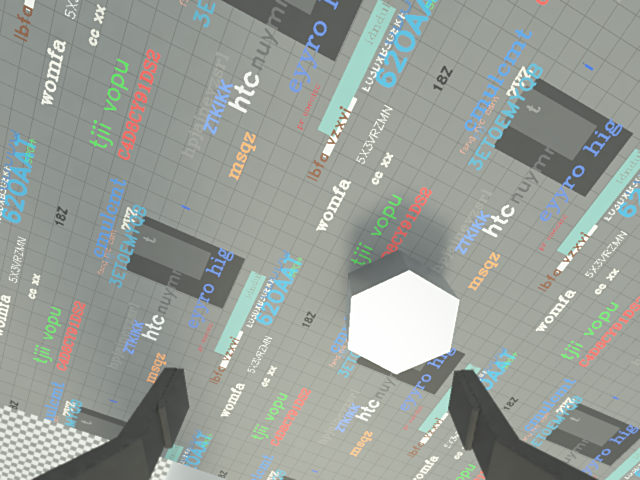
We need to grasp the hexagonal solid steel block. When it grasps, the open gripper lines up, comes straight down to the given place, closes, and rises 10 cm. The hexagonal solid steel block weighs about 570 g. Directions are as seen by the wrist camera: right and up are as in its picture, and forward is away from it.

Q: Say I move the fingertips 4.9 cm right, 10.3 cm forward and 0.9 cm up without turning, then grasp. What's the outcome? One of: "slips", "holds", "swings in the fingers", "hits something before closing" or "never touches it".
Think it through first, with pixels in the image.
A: Open fingertips: (335, 301) and (472, 302)
Their height above the table: 0.8 cm
Way in: clear.
The fingers overlap it by 1.9 cm from their tips.
Width at the pads: 5.5 cm
Once gripped, the pads press on it head-on.
Weight: about 570 g
Center of mass: (397, 311), 0.3 cm horizontally from the middle of where it's gripped
The pads can hold that.
Answer: holds

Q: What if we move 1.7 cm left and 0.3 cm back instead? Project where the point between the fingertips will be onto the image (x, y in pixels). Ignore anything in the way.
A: (260, 392)

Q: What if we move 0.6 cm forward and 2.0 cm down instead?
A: (318, 443)
